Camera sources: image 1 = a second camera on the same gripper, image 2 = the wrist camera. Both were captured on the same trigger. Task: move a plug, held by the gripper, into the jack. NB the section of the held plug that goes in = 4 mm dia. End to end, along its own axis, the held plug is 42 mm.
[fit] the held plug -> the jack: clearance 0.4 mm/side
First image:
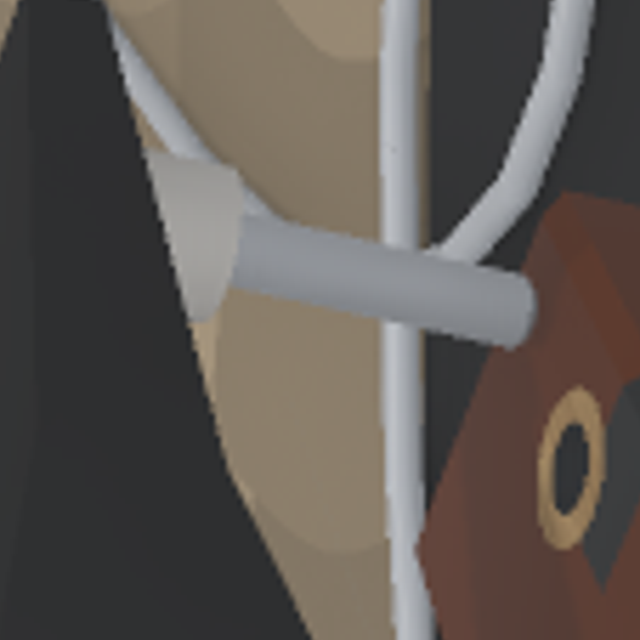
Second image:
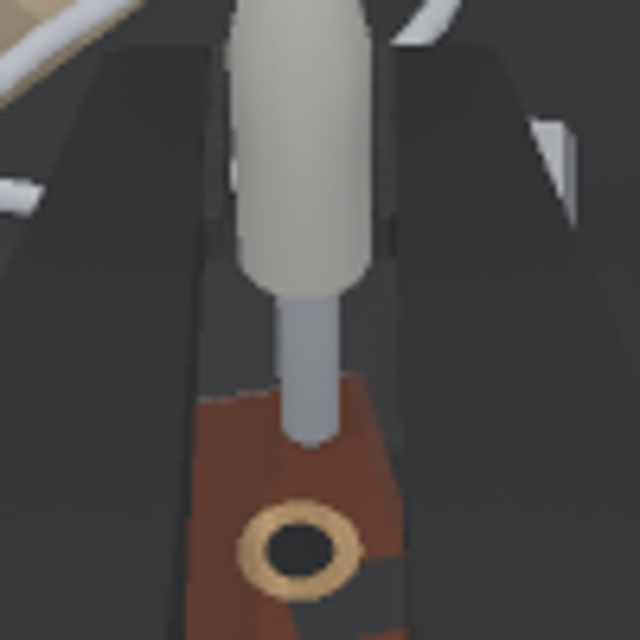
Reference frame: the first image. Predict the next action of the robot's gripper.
Shift the plug 7.5 mm down in the image and 6.8 mm closer to the camera. Then slide it straight in.
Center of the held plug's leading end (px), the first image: (526, 313)
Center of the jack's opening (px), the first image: (570, 468)
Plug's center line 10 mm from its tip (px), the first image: (355, 275)
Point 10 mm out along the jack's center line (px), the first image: (389, 432)
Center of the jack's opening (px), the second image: (299, 550)
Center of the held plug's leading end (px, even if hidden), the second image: (311, 427)
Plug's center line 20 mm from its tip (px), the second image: (304, 228)
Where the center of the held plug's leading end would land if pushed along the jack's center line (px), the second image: (311, 435)
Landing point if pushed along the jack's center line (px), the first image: (541, 316)
